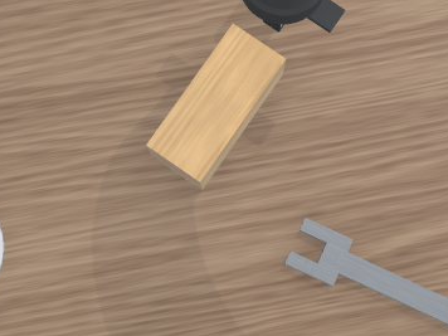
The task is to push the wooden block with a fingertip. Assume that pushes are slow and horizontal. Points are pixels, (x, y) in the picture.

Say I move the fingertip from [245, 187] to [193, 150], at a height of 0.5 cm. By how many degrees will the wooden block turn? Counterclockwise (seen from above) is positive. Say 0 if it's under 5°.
-29
